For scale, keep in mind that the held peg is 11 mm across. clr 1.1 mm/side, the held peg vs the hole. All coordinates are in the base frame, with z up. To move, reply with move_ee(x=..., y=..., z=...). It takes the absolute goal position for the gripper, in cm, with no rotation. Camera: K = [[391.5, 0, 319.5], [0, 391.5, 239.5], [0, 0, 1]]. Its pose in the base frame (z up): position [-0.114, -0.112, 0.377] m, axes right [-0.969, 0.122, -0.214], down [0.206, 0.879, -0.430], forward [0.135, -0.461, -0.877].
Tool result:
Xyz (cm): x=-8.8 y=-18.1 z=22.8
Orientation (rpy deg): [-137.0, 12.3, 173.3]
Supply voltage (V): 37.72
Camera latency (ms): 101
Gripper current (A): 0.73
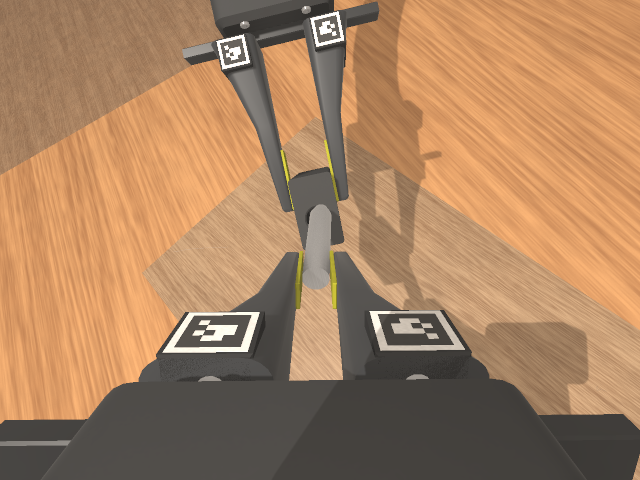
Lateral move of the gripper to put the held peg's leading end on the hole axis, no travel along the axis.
move_ee(x=-8.5, y=-17.7, z=22.5)
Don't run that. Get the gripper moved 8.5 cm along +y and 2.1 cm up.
move_ee(x=-8.8, y=-9.6, z=24.9)
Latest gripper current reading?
0.73 A
